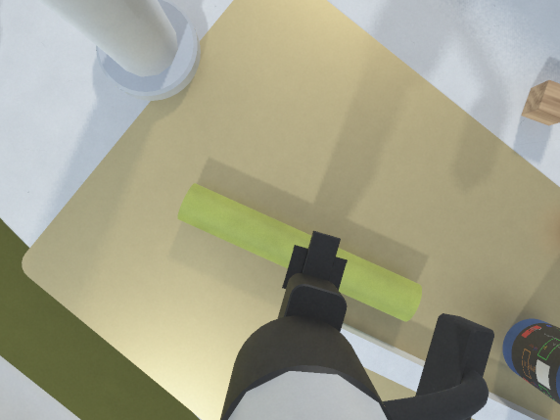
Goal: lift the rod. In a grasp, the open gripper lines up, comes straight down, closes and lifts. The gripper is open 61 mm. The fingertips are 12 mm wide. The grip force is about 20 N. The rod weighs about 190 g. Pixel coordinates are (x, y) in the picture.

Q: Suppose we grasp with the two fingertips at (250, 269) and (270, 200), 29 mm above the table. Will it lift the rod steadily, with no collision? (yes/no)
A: no
